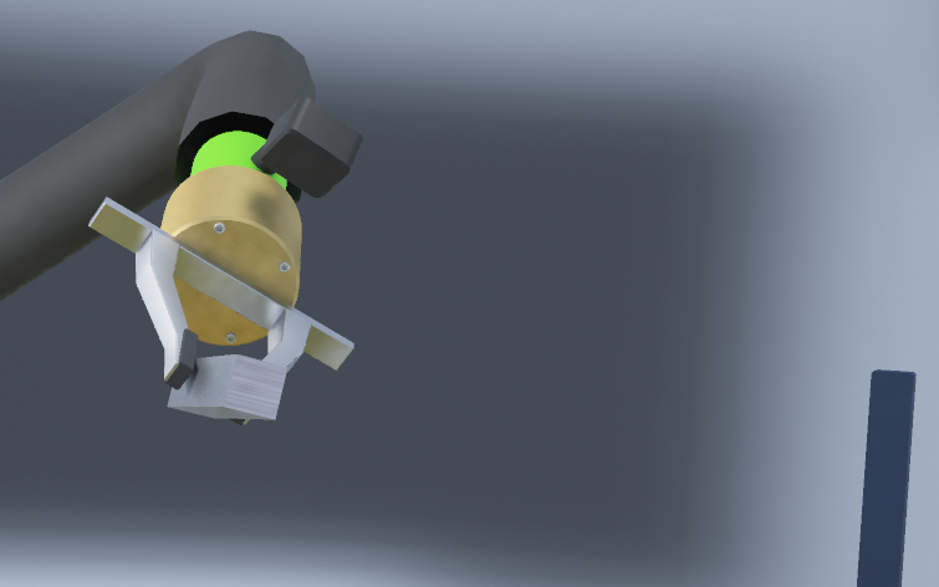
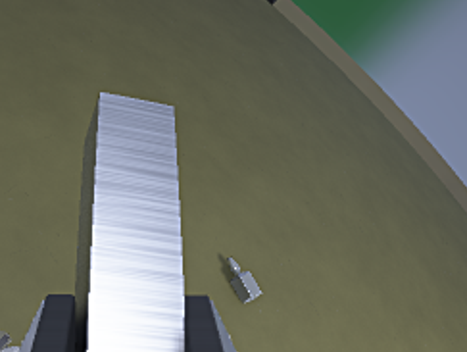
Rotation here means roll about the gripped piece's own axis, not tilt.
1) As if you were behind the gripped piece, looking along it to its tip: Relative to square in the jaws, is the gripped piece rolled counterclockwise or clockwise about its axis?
Clockwise
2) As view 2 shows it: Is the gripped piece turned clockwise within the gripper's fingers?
Yes
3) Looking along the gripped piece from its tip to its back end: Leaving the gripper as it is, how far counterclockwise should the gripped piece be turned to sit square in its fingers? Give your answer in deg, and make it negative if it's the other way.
-15
